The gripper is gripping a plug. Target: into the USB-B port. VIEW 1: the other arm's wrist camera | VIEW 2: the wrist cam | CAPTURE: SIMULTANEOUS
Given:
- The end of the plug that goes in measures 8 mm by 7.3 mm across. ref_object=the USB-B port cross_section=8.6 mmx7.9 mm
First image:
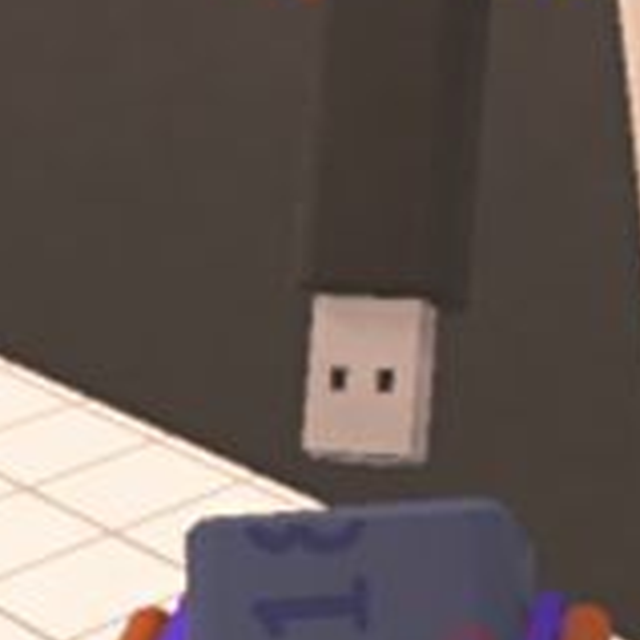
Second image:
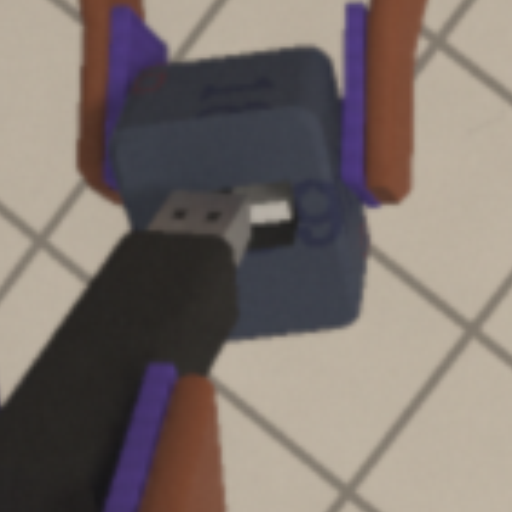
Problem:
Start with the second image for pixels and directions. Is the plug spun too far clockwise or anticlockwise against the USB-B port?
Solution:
clockwise
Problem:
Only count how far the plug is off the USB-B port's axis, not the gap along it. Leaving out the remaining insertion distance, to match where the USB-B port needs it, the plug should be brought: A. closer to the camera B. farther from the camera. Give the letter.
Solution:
B
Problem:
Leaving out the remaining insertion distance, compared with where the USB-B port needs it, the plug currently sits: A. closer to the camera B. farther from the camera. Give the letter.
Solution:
A
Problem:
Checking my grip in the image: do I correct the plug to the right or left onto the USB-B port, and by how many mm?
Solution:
Right, 4 mm
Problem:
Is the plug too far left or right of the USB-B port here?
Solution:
left
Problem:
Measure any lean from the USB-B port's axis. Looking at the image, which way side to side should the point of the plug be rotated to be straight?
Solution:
Left
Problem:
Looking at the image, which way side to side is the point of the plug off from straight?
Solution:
Right
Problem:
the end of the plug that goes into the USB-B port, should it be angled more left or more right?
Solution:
left
